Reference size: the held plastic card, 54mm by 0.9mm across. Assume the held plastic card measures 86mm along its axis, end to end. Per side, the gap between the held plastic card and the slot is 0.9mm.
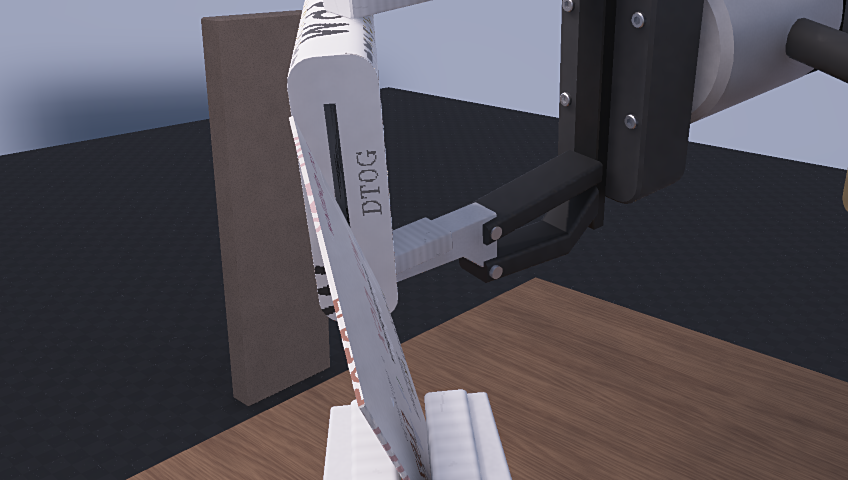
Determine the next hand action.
Tilt the held plastic card's back end 10 deg to the left and 4 deg toward the viewer, pivoting on its tip. Twist it 17 deg clockwise, as seen from its back end. Move the held plastic card 4.4 mm away from the viewer. Then guide it straight in.
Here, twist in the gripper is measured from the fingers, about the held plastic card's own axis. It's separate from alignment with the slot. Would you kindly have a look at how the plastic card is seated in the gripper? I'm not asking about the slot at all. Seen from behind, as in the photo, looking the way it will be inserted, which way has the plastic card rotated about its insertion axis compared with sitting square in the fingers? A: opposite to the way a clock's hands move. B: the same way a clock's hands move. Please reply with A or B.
A
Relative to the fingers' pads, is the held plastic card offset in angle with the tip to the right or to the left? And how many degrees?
9 deg left
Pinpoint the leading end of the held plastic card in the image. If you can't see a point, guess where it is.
(340, 213)
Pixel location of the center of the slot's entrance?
(342, 213)
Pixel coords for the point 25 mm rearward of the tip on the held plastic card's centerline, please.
(359, 276)
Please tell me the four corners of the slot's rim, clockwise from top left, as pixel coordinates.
(323, 104), (335, 103), (359, 307), (349, 308)
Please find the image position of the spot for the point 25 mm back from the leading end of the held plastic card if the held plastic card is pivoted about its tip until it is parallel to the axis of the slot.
(338, 270)
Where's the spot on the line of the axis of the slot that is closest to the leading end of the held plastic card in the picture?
(342, 230)
